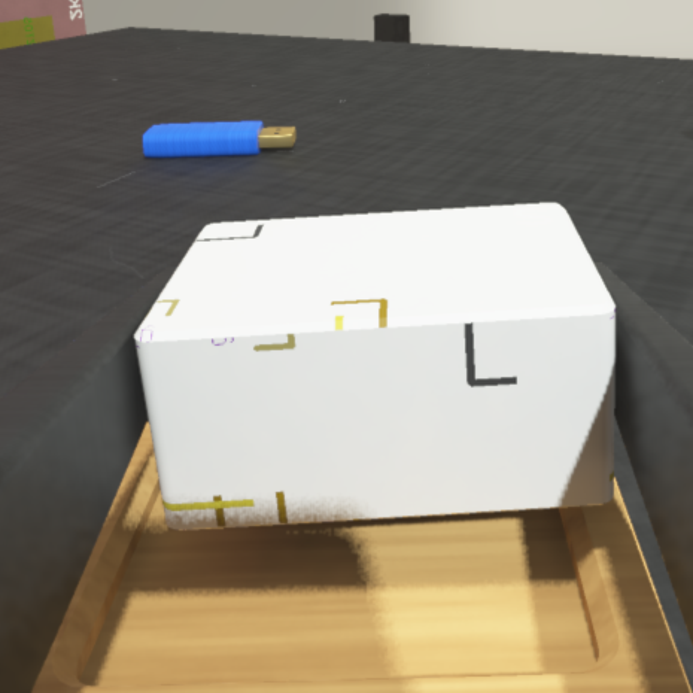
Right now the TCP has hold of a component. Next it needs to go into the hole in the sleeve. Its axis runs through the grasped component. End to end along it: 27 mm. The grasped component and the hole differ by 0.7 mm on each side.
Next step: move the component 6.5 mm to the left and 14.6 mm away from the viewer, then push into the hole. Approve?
No. That move goes the wrong way. Swing the component's top 2 degrees to the right, pivoting on its lower end. Shift the component 6.5 mm to the left and 14.6 mm toward the viewer. Then guide it straight in.
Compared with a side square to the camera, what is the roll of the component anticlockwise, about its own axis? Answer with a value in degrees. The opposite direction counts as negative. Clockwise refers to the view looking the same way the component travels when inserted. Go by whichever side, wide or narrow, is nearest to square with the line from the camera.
-4
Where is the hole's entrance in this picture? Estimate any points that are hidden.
(347, 536)
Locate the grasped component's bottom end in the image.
(392, 433)
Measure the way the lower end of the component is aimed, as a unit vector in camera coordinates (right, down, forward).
[0.06, 0.96, 0.28]
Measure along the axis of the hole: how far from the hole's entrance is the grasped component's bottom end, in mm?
4.5 mm
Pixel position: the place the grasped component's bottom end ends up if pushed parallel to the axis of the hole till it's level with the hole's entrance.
(393, 461)
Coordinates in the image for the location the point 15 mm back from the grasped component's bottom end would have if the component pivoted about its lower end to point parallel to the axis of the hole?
(389, 338)
